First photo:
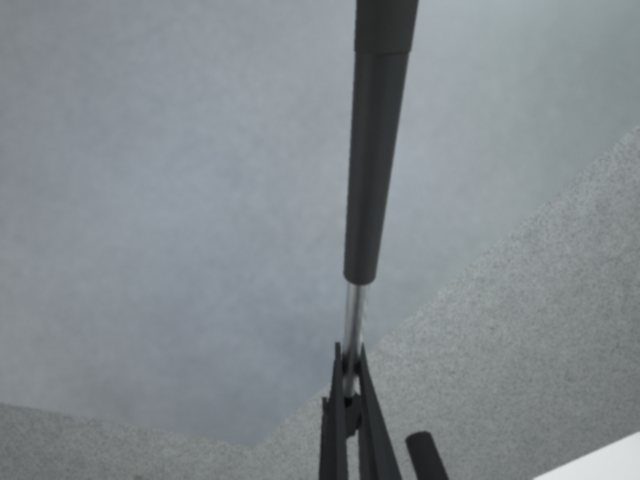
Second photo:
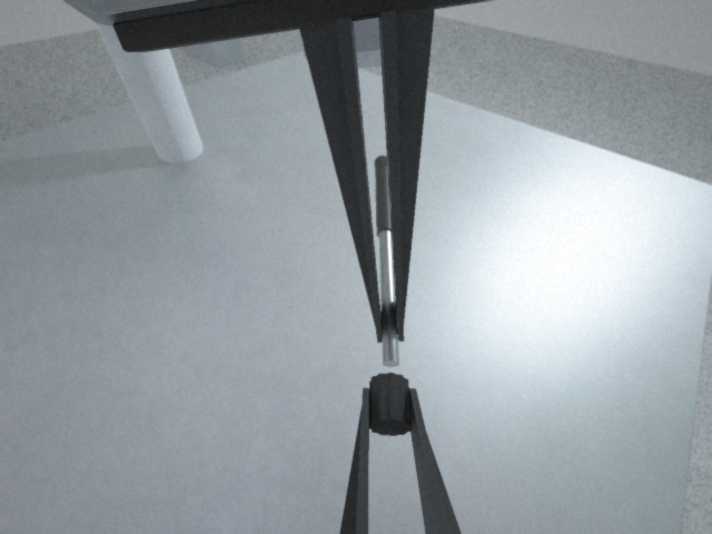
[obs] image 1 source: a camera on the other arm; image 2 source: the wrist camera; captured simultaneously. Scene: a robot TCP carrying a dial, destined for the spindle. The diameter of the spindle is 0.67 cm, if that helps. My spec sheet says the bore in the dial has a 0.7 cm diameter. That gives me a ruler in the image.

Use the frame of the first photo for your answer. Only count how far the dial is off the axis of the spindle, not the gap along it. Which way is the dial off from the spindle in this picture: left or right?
left

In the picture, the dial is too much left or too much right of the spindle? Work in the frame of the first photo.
Too much left

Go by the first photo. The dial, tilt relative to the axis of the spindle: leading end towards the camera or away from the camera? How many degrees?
Away, 10.7 degrees

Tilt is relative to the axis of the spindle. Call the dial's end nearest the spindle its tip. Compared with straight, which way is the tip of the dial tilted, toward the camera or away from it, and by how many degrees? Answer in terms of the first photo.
Away from the camera, 10.7°

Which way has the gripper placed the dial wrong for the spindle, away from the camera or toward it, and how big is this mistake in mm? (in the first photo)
Toward the camera, 1.4 mm.

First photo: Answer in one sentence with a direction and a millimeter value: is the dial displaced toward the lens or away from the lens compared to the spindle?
It is displaced 1.4 mm toward the lens.
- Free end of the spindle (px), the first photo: (347, 389)
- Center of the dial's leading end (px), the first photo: (344, 400)
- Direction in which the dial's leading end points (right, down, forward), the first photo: [0.01, -0.89, -0.45]
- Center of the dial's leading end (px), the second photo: (389, 382)
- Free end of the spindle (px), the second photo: (391, 364)
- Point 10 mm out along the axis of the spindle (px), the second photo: (392, 390)
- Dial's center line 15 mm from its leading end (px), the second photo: (389, 424)
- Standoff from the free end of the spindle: 7.3 mm
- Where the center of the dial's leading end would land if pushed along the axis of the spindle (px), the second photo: (388, 363)
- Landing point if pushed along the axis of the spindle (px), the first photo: (345, 392)
